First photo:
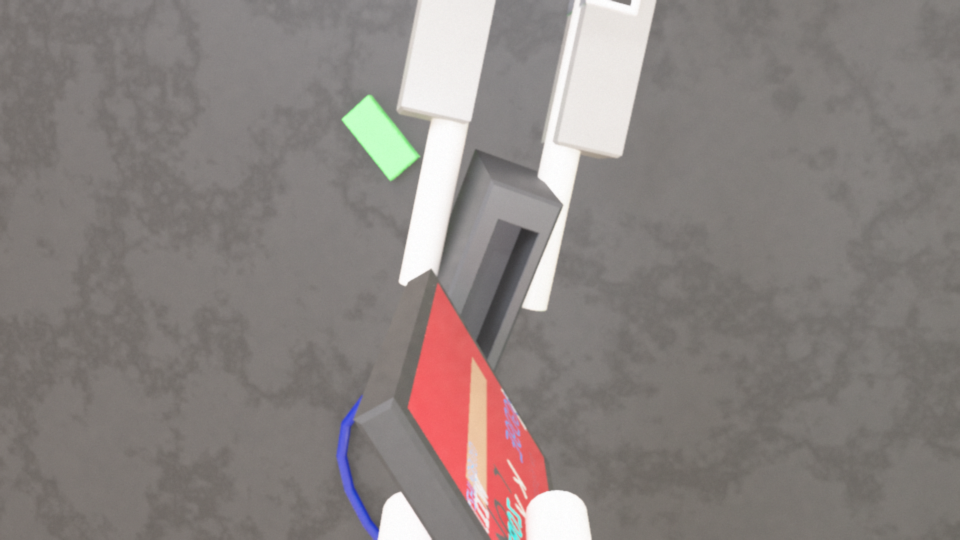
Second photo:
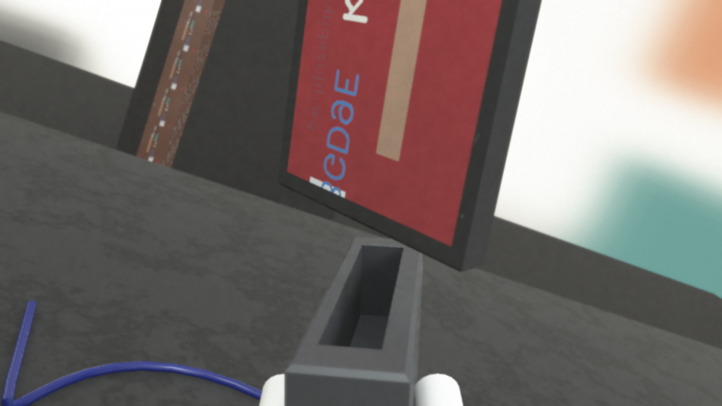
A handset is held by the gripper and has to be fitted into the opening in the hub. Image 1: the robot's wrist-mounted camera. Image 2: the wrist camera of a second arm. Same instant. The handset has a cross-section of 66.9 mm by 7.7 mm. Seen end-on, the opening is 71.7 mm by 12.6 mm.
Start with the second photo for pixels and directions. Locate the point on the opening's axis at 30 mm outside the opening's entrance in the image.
[373, 165]
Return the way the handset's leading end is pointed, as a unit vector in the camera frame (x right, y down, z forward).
[-0.15, 0.95, 0.28]
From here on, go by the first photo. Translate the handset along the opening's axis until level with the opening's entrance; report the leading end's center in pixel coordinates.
[475, 351]
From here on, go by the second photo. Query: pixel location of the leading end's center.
[366, 221]
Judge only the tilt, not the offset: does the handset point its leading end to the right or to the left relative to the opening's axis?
left
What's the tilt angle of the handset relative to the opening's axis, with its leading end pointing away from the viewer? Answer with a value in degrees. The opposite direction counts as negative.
4
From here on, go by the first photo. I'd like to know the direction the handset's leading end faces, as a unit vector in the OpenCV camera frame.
[0.01, -0.22, 0.98]
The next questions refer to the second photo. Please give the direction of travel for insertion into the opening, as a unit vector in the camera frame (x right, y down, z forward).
[-0.03, 0.98, 0.21]
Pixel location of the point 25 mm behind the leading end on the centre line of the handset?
[382, 124]
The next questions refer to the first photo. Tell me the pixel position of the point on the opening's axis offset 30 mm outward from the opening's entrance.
[485, 379]
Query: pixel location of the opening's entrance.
[475, 335]
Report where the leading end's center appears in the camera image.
[479, 372]
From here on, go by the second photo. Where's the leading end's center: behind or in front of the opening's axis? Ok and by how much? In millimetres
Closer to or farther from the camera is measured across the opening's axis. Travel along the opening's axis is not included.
5.0 mm behind
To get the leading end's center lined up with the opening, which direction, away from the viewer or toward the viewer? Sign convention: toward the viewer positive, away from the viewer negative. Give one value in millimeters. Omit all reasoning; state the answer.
5.0
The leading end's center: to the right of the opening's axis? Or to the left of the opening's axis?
left
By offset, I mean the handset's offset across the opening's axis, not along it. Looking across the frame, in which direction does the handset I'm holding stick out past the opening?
To the left.
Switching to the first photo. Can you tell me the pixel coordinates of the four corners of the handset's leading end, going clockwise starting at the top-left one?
[412, 281], [430, 271], [543, 459], [526, 468]
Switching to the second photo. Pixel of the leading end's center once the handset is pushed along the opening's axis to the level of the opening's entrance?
[365, 278]
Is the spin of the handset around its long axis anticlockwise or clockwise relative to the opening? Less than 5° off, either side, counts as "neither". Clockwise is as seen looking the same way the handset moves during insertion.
anticlockwise
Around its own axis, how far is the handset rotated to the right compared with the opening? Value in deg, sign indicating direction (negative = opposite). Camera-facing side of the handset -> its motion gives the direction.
50
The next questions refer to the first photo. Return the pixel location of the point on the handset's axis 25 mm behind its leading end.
[479, 406]
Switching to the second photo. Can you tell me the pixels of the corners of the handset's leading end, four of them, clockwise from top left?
[282, 185], [297, 184], [475, 267], [460, 271]
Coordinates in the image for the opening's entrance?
[369, 284]
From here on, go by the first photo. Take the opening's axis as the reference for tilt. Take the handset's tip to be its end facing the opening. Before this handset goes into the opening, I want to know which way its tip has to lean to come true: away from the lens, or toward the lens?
Toward the lens
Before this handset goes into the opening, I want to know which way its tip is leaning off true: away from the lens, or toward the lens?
Away from the lens
